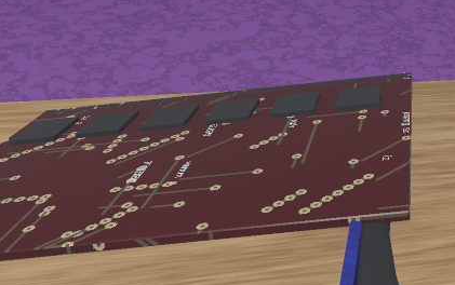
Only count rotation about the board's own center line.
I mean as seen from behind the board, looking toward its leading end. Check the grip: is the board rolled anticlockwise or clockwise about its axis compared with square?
anticlockwise
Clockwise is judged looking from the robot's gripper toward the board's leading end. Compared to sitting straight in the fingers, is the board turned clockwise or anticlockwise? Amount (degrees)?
12 degrees anticlockwise
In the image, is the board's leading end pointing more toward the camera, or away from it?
away
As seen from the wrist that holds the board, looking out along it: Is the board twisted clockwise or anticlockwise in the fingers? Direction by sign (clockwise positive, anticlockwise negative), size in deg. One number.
-12
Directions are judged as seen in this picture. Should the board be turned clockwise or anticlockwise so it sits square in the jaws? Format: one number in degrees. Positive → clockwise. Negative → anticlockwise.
+12
